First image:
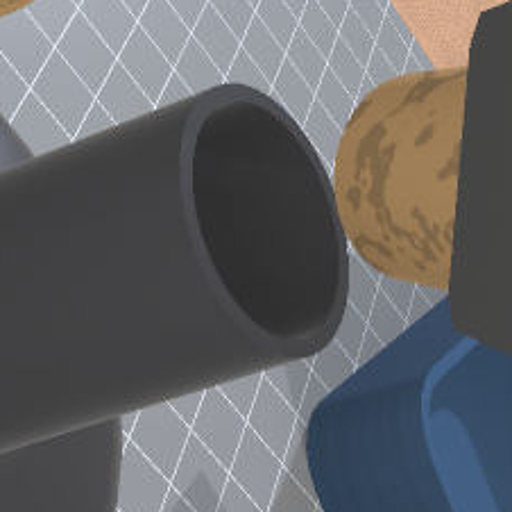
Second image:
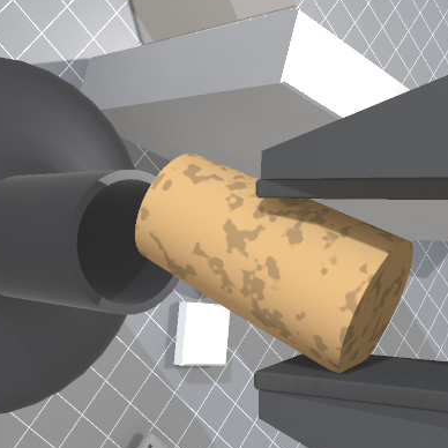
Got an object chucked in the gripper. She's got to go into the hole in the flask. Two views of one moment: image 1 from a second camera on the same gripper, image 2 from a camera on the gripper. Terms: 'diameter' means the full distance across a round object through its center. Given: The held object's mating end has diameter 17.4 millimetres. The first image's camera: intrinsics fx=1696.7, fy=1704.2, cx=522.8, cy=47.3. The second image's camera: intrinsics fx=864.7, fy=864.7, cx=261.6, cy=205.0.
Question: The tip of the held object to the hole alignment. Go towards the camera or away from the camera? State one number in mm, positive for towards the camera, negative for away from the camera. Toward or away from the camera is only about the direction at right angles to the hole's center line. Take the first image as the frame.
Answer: 5.2

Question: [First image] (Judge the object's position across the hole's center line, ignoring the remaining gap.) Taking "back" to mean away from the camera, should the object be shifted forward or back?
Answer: forward

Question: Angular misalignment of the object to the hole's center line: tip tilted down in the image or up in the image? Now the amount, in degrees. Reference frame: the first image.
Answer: Up, 13°

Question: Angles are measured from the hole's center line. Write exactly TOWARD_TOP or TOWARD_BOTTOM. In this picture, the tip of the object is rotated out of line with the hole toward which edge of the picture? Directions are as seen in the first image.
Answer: TOWARD_TOP

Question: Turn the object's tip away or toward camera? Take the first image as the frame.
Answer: toward

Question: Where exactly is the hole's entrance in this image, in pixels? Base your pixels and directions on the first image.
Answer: (269, 218)

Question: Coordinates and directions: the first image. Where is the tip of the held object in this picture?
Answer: (420, 176)

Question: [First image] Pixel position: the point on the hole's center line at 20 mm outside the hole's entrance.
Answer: (503, 135)

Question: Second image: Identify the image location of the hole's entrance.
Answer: (132, 242)

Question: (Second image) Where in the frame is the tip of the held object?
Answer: (172, 206)

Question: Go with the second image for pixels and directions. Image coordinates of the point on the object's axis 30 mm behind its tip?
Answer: (365, 303)

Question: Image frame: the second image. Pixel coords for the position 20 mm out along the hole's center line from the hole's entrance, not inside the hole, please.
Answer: (221, 246)

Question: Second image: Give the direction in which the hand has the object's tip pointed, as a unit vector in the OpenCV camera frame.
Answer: [-0.83, -0.40, 0.39]

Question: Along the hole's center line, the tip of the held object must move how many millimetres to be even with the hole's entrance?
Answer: 10.3 mm

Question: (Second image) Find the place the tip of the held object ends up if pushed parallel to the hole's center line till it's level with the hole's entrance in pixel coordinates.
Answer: (128, 206)

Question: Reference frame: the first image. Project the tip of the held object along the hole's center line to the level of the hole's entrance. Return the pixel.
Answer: (306, 216)
